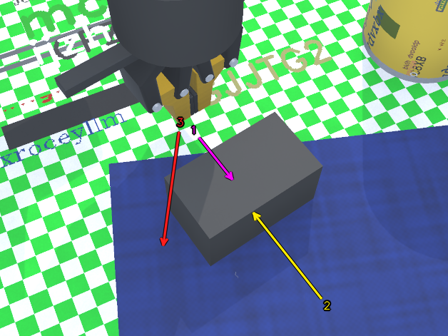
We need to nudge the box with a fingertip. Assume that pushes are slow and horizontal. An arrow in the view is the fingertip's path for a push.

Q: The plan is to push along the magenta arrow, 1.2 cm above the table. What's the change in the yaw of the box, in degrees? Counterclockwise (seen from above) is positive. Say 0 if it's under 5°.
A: 0
